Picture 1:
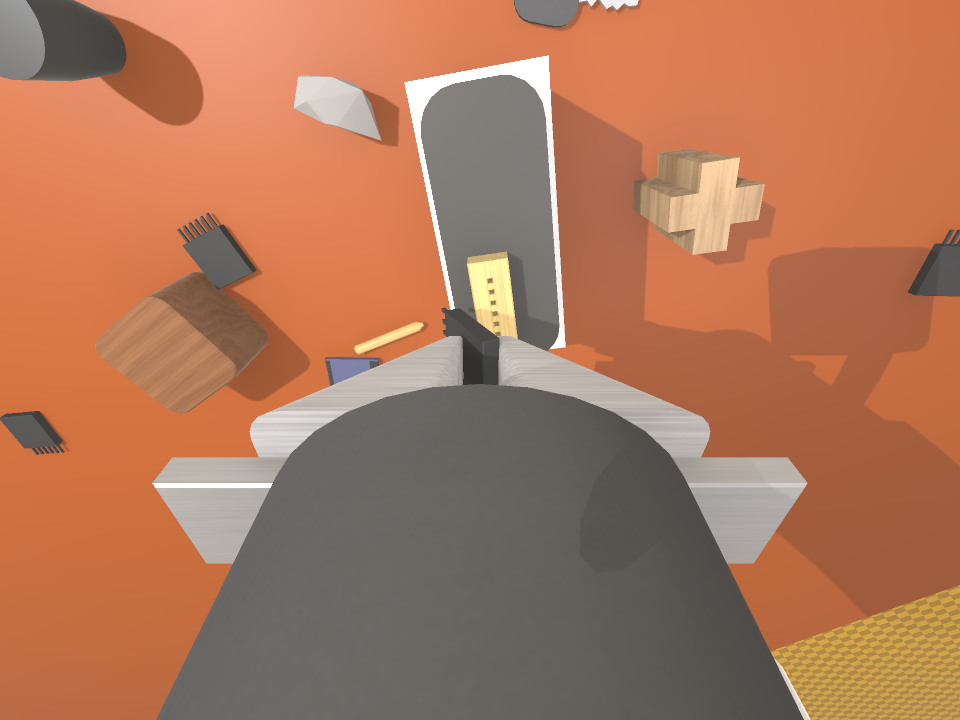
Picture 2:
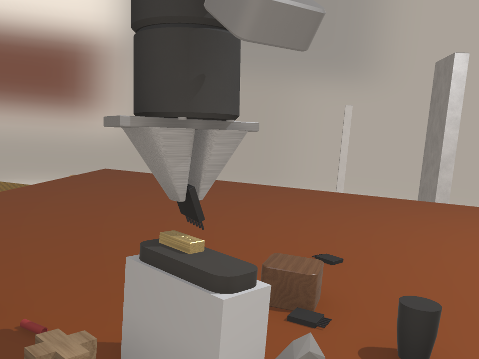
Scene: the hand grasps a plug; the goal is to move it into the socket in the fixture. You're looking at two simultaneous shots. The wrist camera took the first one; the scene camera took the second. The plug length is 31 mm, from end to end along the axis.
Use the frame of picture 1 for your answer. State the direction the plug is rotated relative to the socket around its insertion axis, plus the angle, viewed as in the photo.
clockwise, 9°
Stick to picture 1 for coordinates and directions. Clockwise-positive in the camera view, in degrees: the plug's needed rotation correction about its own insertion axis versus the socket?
-9°
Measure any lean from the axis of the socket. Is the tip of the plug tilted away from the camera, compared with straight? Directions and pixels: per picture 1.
Yes
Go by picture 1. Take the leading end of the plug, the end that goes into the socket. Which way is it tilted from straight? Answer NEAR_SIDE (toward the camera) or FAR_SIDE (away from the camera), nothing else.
FAR_SIDE
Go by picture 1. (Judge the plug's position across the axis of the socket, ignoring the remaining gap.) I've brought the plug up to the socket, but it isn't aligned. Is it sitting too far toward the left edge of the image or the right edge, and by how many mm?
The left edge, 14 mm
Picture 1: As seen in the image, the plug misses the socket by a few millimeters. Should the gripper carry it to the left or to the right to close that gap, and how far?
To the right, 14 mm
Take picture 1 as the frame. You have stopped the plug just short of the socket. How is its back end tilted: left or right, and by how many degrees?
Right, 26°
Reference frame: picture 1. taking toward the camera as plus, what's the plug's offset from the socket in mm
-9 mm
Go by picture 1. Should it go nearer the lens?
Yes
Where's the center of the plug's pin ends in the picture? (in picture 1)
(444, 336)
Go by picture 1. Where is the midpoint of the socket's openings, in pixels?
(494, 308)
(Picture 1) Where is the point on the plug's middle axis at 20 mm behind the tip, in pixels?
(472, 363)
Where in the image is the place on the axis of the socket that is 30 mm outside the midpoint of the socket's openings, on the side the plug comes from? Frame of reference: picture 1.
(496, 358)
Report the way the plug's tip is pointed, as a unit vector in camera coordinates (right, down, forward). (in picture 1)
[-0.43, -0.39, 0.81]
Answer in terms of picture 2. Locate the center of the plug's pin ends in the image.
(195, 225)
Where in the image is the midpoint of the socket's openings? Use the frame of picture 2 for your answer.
(181, 236)
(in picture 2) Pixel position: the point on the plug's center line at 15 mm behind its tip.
(189, 206)
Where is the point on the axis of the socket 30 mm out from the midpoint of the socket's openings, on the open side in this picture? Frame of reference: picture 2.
(185, 188)
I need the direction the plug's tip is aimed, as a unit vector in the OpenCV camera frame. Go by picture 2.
[0.23, 0.87, 0.44]
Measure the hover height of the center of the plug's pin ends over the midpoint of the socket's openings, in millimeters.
4 mm
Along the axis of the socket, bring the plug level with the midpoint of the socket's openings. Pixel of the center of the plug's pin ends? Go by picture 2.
(195, 231)
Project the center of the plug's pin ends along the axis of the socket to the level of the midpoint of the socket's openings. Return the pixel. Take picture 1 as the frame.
(445, 331)
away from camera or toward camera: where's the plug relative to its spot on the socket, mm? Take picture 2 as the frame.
away from camera, 15 mm
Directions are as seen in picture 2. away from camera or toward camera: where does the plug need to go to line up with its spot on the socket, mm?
toward camera, 15 mm
